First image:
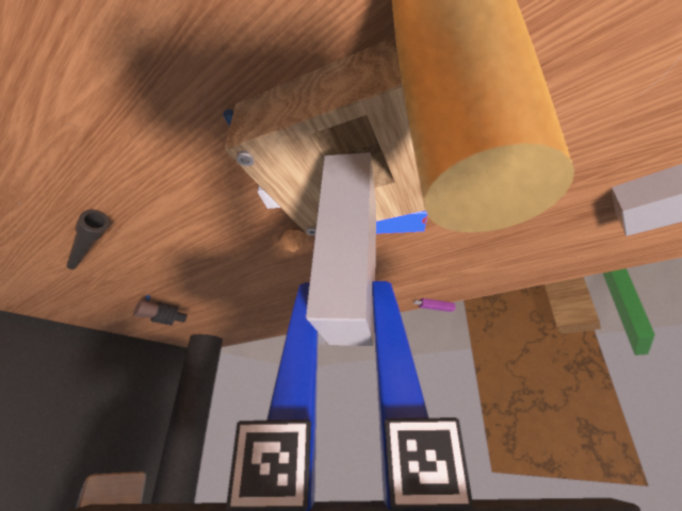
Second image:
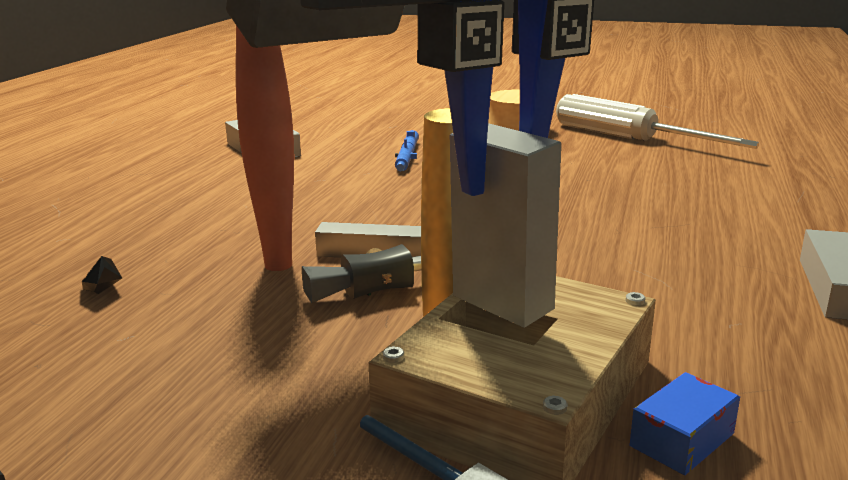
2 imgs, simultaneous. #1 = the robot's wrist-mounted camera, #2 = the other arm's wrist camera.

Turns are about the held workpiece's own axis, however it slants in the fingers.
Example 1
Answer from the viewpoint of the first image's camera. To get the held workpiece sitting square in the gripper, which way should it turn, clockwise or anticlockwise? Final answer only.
Clockwise

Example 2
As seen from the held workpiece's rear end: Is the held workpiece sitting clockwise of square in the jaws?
No

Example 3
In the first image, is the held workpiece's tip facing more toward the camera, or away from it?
Away
